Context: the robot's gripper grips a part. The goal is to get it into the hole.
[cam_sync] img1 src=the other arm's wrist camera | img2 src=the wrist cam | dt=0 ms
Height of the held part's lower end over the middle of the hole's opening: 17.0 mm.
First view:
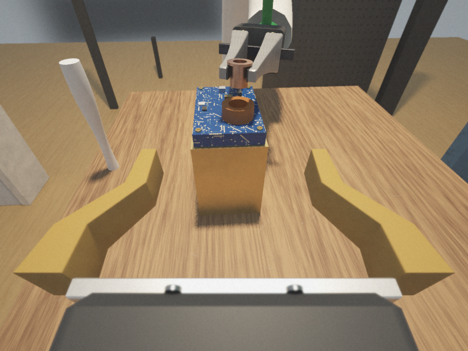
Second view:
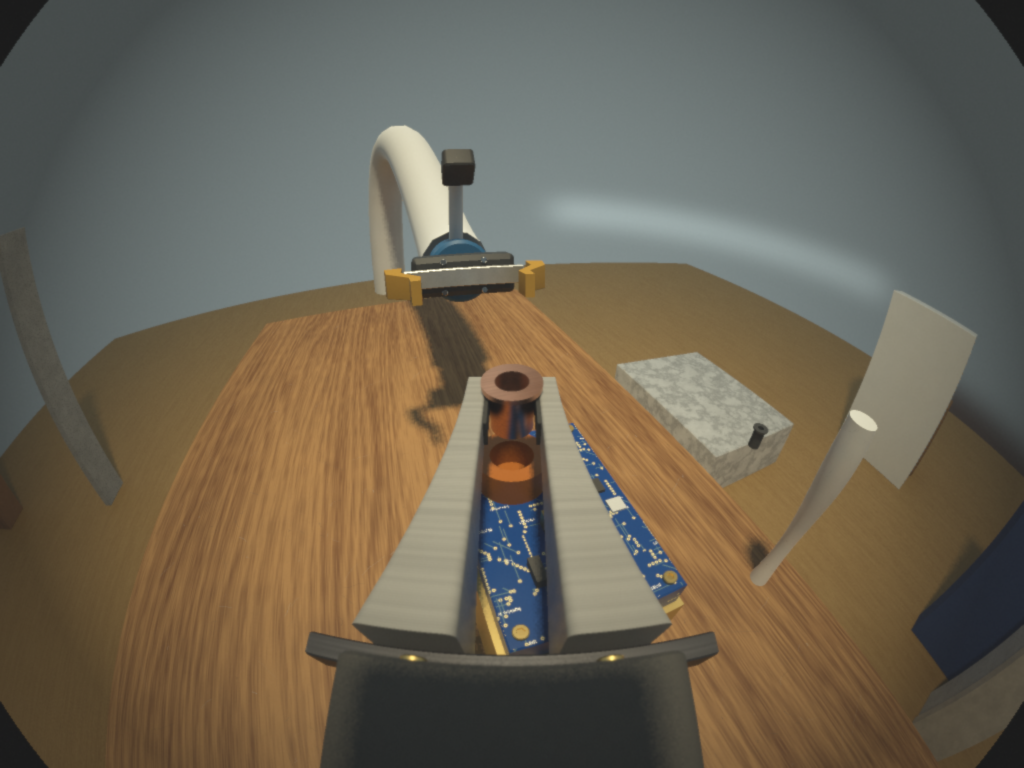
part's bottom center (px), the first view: [238, 85]
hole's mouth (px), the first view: [238, 103]
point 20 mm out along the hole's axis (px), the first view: [238, 82]
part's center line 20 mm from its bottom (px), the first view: [239, 62]
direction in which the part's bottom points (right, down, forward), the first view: [-0.04, 0.79, 0.61]
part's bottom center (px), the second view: [511, 424]
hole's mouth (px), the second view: [511, 454]
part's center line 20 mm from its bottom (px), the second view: [511, 383]
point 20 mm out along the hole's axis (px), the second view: [512, 416]
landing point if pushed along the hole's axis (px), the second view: [511, 456]
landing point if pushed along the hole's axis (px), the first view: [238, 102]

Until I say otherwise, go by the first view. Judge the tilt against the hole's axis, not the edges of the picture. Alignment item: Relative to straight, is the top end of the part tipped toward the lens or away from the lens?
The top end is tipped 5° away from the lens.

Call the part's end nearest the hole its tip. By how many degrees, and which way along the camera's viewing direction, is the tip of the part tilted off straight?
5° toward the camera

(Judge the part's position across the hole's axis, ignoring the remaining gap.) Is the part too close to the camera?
No.

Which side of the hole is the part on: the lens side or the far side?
the far side
